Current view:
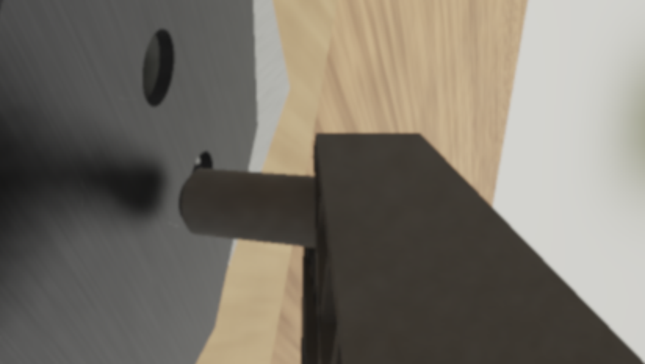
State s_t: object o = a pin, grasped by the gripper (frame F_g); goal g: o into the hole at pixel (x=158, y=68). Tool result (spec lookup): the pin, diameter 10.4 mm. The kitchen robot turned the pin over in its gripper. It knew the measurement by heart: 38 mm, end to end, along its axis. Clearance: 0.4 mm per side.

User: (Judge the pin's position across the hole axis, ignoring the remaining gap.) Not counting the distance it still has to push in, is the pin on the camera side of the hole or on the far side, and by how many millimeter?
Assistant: On the far side, 14.8 mm.
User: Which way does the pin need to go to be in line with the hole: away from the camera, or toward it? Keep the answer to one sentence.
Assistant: It needs to go toward the camera.
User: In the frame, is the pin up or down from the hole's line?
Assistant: It's down from the line in the frame.
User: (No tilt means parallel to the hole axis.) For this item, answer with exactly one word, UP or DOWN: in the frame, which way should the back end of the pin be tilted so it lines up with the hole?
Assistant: DOWN
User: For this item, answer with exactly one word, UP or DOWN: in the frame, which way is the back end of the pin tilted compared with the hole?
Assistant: UP
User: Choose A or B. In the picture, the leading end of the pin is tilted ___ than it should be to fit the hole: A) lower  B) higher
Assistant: A
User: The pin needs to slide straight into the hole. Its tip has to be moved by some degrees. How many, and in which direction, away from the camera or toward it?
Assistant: 11.5 degrees, toward the camera.
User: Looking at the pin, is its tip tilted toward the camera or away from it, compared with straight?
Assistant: away
